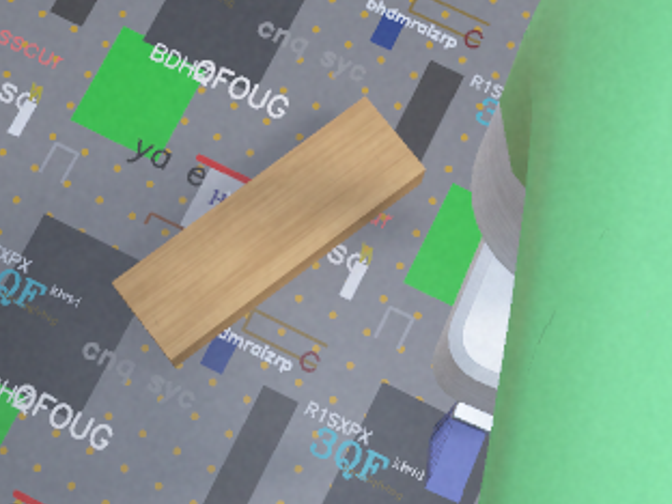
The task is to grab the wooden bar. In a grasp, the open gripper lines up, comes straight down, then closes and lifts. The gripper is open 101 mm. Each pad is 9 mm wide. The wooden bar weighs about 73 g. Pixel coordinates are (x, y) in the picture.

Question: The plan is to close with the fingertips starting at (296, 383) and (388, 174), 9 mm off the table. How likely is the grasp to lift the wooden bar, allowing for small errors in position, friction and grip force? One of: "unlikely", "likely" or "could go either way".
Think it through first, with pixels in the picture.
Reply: Way in: a finger hits the wooden bar at (383, 159).
Answer: unlikely
